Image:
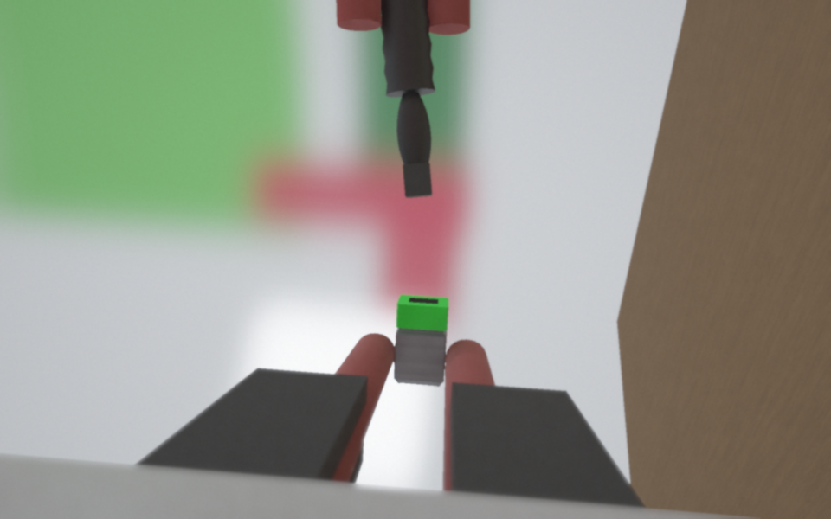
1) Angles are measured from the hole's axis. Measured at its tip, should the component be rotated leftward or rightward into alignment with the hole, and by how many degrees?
Leftward, 7.8°
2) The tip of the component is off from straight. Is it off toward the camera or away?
toward
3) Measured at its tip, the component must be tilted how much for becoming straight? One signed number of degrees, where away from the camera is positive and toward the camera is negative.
+8.3°
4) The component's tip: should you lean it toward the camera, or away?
away
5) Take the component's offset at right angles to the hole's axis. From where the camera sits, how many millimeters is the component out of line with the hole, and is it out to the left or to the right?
3.0 mm, to the left
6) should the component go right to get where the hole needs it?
yes
